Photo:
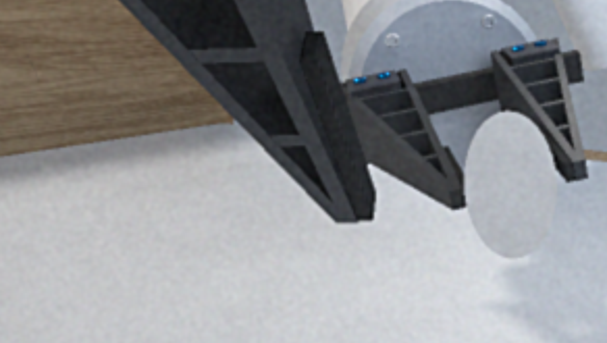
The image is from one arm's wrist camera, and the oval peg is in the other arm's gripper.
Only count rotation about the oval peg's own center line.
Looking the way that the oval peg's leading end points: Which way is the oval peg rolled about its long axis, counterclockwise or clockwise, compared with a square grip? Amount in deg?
counterclockwise, 10°
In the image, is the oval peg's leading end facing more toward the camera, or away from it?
toward
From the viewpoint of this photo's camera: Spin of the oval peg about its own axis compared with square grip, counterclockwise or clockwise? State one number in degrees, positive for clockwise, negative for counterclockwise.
10
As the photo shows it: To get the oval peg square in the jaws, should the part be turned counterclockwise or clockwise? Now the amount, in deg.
counterclockwise, 10°
